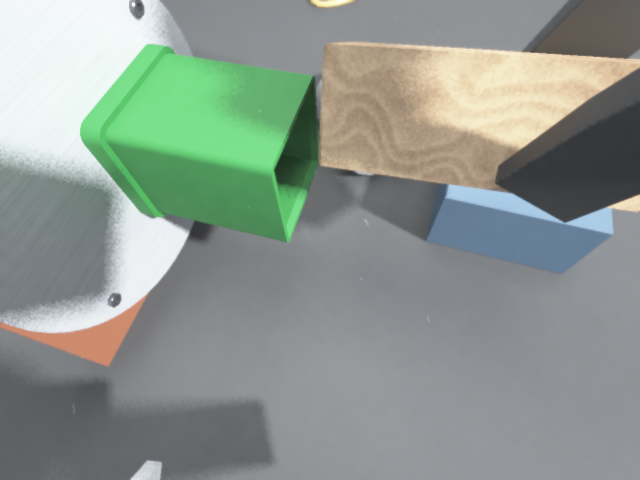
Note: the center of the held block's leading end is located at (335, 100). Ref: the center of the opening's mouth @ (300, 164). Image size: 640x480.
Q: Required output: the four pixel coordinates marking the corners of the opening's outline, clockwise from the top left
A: (311, 90), (316, 161), (290, 230), (277, 169)
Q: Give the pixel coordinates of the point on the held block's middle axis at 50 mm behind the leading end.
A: (513, 118)
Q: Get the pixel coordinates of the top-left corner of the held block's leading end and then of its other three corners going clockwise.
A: (323, 47), (350, 45), (343, 137), (318, 160)
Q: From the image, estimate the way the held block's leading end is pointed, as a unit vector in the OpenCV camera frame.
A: [-0.95, -0.19, 0.24]
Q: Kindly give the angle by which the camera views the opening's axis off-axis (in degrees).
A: 75°
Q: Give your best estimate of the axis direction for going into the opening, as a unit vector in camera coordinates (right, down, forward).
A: [-0.96, -0.22, 0.17]
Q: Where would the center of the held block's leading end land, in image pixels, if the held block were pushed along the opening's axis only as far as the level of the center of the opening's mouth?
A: (310, 96)
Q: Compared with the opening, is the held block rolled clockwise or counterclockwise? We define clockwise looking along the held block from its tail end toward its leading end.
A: Clockwise
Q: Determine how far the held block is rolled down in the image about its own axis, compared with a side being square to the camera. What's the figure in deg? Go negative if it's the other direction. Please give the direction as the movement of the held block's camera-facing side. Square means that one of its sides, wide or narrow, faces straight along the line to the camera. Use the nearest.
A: 9
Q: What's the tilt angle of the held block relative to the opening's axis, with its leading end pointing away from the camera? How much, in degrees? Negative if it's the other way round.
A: 3
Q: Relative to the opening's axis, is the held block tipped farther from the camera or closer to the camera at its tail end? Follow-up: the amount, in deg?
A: Closer, 3°
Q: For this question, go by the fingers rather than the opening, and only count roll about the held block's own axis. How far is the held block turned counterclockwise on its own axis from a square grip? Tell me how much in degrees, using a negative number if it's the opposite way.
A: -31
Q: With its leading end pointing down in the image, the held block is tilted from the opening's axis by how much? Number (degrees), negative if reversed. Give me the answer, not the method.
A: 3
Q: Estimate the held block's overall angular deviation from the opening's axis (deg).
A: 4°
